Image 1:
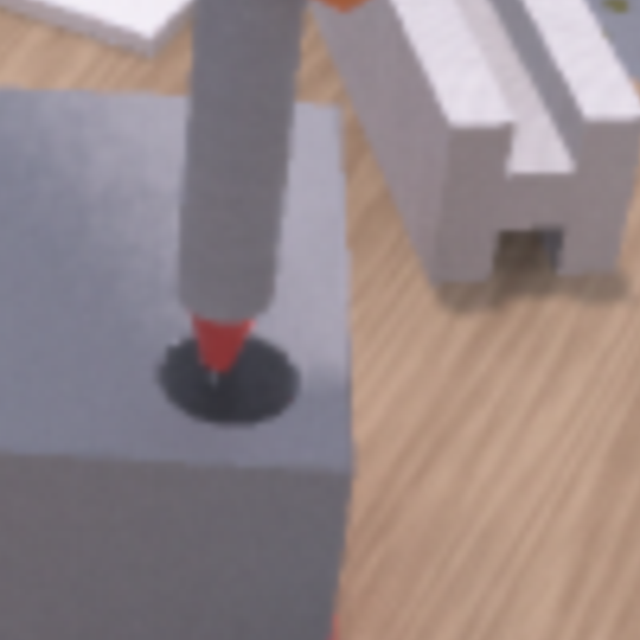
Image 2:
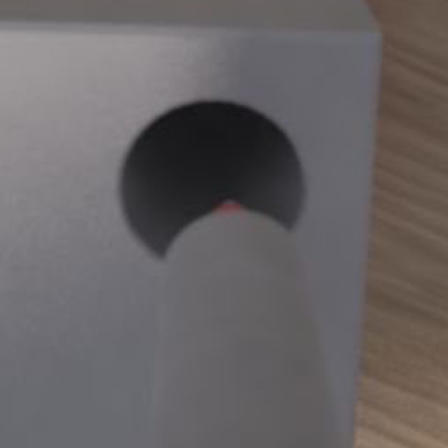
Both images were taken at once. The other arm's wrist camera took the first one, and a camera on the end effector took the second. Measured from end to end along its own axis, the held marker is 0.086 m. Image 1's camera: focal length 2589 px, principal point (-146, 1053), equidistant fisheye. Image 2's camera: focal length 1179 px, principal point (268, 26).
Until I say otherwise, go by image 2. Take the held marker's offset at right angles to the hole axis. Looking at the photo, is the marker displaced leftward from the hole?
No
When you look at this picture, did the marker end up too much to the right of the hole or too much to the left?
right
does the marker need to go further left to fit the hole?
yes
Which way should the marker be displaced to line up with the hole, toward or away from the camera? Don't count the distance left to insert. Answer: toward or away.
toward
